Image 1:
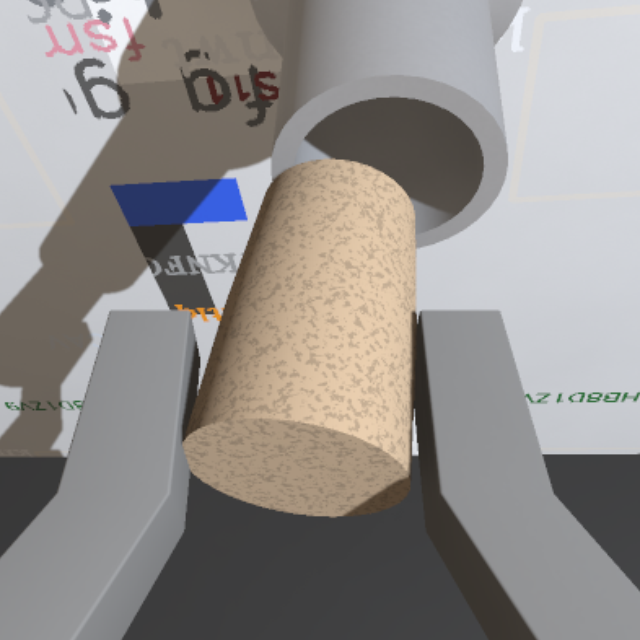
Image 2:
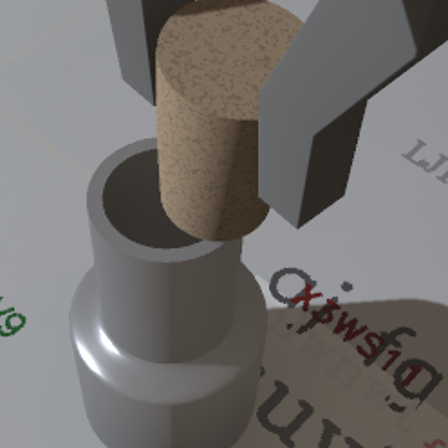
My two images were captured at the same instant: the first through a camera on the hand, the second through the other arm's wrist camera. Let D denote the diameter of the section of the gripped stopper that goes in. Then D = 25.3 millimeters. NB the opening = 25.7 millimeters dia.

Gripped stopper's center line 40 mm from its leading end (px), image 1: x=294, y=472
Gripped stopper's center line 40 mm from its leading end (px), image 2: x=239, y=55

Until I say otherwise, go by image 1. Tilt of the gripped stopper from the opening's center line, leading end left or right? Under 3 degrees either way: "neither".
Right
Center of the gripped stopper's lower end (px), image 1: x=338, y=217
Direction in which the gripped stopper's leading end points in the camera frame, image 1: [0.15, -0.84, 0.51]

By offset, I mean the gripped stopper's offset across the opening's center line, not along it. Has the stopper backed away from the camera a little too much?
Yes

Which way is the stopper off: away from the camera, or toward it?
away
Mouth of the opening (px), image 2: x=167, y=196
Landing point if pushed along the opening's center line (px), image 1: x=338, y=211
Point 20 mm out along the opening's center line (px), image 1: x=388, y=292
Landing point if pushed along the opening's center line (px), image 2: x=215, y=197

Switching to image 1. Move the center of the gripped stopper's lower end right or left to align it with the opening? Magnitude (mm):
Right, 6.8 mm
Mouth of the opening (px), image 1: x=387, y=175
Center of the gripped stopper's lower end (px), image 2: x=216, y=194
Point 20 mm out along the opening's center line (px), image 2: x=165, y=128

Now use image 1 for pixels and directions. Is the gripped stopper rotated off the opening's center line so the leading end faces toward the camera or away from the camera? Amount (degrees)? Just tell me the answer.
0 degrees
